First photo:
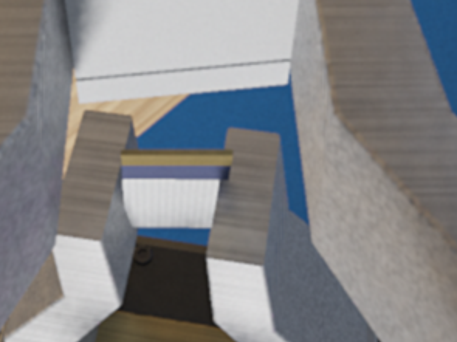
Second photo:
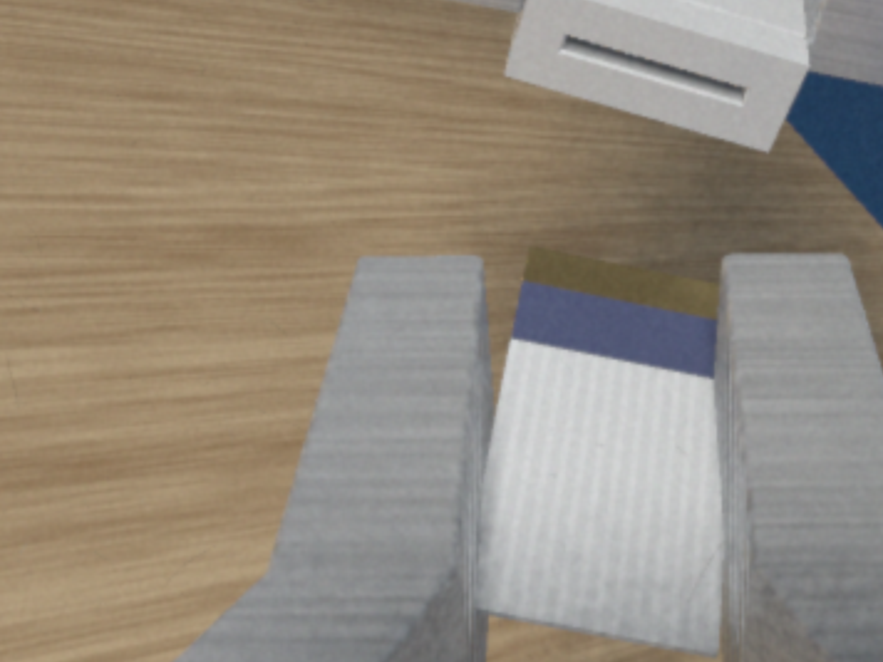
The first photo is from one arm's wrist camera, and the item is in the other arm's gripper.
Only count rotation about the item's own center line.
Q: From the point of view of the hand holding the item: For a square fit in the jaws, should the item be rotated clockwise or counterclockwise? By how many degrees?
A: 10° counterclockwise
